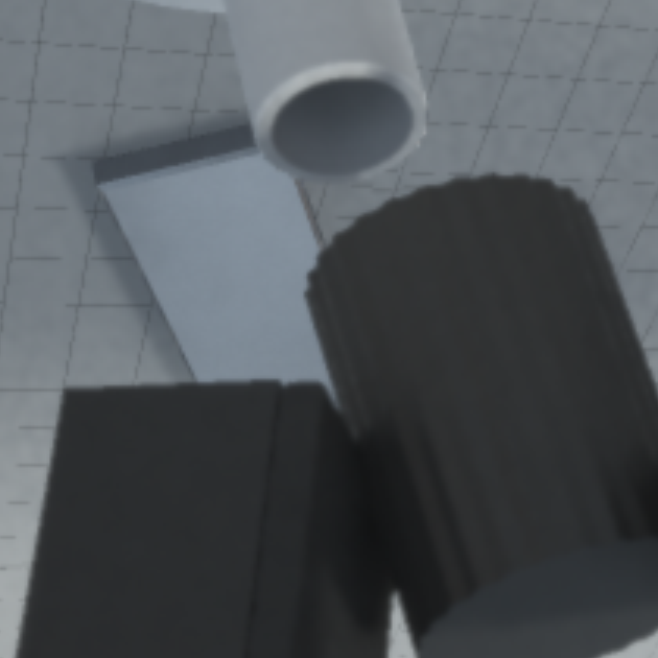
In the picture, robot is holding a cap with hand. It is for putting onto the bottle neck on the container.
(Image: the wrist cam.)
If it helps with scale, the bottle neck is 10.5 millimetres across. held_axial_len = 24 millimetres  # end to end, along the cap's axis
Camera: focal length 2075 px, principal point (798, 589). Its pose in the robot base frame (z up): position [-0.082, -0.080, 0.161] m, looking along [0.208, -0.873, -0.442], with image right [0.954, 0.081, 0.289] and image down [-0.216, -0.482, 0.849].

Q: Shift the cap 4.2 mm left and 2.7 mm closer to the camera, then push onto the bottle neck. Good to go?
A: Not yet. Tilt the cap's back end 3 degrees left and 7 degrees closer to the camera, pivoting on its leading end. Then make that move, and slide it straight on.

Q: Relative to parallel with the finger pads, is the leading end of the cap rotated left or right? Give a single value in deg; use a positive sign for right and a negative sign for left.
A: -19

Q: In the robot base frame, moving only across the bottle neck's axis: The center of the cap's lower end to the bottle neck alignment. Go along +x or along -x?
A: -x

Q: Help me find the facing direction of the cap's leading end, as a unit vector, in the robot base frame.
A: [-0.06, 0.11, -0.99]

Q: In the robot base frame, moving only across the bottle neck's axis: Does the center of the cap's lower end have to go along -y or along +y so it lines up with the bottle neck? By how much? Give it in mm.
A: +y, 2.3 mm

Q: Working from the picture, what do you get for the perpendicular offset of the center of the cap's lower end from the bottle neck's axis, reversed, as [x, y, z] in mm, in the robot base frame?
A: [-4.4, 2.3, 0.0]

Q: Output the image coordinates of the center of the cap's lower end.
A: (452, 263)

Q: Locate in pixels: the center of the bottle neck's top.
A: (343, 127)

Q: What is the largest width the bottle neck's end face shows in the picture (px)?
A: 176 px

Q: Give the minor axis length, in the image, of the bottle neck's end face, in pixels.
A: 118 px

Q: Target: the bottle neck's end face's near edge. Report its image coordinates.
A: (326, 68)

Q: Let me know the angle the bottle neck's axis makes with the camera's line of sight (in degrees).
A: 48 degrees

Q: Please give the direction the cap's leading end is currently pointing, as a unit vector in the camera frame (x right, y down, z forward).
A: [-0.34, -0.88, 0.33]

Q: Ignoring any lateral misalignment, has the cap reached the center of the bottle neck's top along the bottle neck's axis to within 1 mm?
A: no

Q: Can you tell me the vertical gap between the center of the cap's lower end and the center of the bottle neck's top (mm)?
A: 9.7 mm

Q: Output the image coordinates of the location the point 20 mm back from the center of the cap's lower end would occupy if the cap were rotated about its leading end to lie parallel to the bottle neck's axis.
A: (530, 544)

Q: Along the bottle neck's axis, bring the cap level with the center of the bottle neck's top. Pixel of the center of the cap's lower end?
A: (418, 140)
